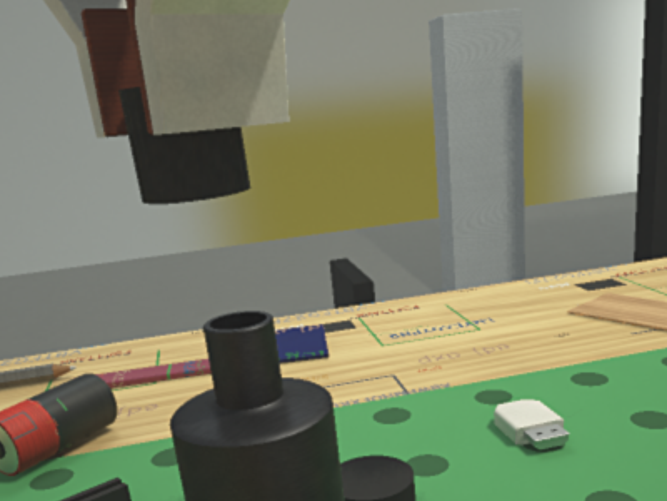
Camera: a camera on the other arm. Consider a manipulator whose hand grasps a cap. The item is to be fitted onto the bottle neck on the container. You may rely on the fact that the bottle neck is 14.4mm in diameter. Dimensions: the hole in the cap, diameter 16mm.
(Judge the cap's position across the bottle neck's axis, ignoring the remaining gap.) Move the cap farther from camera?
No

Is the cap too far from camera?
Yes

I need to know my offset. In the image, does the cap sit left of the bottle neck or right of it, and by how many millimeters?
Left of it, 4.0 mm

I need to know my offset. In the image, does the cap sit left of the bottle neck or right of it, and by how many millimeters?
Left of it, 4.0 mm

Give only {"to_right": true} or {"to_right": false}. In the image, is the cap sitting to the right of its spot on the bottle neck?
{"to_right": false}
